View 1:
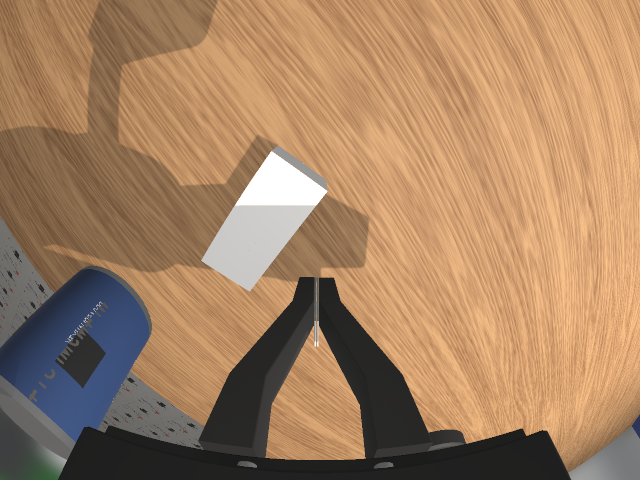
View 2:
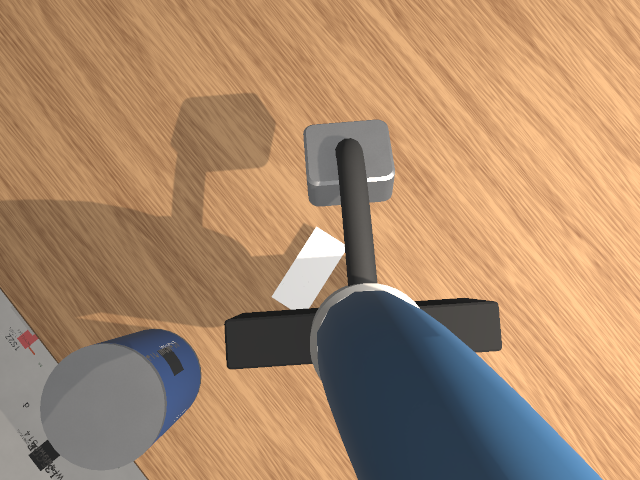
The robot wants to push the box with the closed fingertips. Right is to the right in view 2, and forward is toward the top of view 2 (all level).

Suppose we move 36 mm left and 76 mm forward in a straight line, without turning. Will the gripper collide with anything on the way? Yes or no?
Yes
